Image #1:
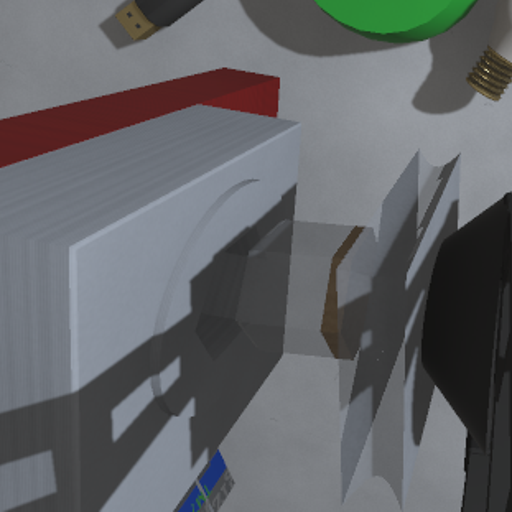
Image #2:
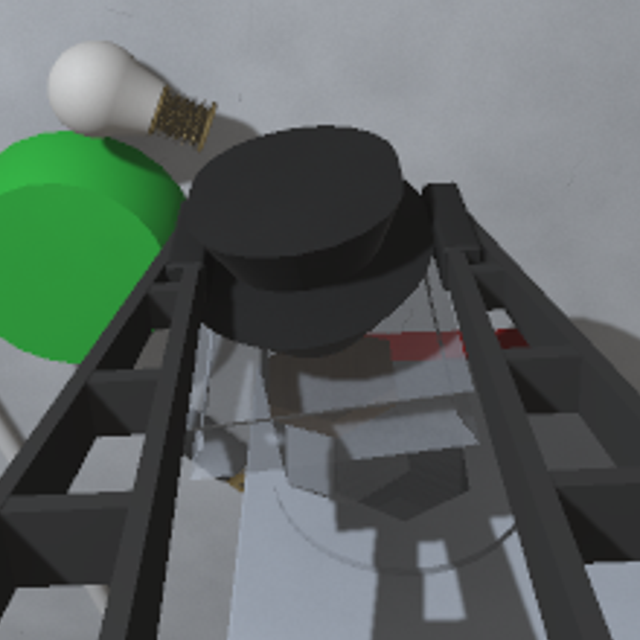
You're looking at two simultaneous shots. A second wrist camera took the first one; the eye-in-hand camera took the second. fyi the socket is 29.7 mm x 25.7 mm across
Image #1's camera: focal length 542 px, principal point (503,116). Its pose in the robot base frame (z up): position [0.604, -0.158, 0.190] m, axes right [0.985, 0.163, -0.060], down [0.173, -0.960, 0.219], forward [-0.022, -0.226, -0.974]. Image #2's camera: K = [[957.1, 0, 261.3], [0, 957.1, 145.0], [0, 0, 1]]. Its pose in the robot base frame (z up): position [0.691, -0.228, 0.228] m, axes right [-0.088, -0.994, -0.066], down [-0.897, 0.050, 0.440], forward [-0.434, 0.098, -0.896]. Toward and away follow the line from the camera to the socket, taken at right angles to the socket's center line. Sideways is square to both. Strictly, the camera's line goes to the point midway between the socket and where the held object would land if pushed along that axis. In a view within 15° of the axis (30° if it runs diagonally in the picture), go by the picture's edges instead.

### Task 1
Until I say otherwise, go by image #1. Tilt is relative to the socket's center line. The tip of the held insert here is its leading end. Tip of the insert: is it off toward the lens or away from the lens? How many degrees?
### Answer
Away from the lens, 3.5°
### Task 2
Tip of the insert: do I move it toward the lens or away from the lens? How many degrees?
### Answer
Toward the lens, 3.5°
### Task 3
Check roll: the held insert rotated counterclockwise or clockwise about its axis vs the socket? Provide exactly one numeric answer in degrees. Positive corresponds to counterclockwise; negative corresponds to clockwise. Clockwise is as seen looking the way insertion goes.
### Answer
2.6
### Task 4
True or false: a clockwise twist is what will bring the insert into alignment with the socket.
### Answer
True
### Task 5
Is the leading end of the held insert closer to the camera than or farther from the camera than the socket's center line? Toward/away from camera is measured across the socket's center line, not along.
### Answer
Closer
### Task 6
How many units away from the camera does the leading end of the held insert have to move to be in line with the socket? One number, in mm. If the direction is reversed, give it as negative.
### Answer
14
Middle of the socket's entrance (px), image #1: (235,291)
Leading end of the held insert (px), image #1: (267,282)
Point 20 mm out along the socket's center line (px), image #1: (322,307)
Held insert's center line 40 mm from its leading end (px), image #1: (462,301)
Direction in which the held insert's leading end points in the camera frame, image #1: [-1.00, -0.08, 0.05]
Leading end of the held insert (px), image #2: (346,454)
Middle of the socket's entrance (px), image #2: (399,462)
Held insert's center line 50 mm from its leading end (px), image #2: (301,227)
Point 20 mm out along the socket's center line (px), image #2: (396,383)
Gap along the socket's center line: 12 mm
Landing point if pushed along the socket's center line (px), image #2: (349,500)
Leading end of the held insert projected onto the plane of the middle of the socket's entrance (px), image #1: (212,272)
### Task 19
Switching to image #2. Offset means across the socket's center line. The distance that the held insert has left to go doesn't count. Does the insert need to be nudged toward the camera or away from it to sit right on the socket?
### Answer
Away from it
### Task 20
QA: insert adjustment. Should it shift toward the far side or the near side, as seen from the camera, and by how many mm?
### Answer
Far side, 10 mm
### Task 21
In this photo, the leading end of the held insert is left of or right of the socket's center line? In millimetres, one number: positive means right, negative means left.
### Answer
-10
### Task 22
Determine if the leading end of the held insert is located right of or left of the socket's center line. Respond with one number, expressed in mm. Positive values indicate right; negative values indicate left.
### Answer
-10
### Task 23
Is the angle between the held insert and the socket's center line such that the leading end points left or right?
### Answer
Right
